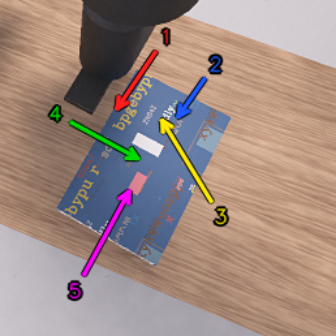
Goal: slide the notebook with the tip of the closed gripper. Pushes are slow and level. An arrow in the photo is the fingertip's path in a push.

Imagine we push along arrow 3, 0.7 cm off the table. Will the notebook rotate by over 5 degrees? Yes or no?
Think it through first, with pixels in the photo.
The push goes from (211, 201) to (162, 120).
In the photo, it goes mostly up.
The center of mass is at (144, 163).
The push's line passes right of the center of mass.
Pushing up, right of the center of mass, turns it counterclockwise.
Answer: Yes
